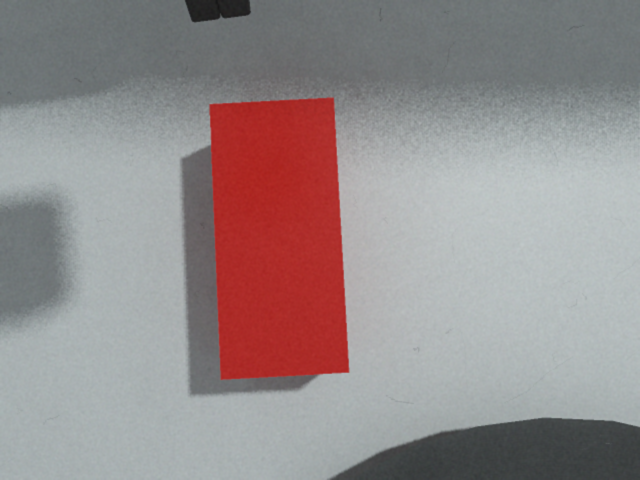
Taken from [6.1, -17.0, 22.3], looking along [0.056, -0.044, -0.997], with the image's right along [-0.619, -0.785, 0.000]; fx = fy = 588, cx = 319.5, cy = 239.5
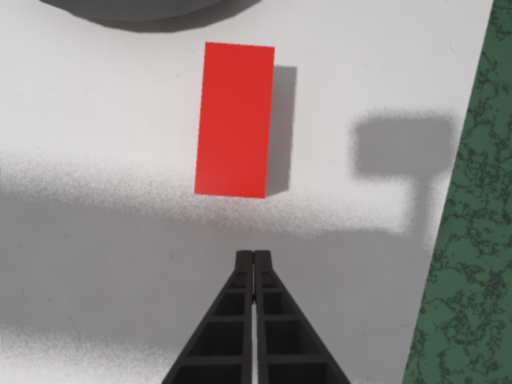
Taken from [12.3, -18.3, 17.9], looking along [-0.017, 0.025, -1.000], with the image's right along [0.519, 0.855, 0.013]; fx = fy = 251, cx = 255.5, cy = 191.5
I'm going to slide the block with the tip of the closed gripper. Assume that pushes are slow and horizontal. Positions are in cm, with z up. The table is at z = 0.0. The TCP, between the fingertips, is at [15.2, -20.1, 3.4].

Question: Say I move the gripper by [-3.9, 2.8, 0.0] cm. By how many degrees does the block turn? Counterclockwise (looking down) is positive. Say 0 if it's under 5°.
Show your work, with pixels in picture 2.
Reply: The push goes from [253, 258] to [260, 175].
In picture 2, it goes mostly up.
The center of mass is at [237, 129]. Projected to the push's height, it's at [235, 123].
The push's line passes right of the center of mass.
Pushing up, right of the center of mass, turns it counterclockwise.
Answer: 7
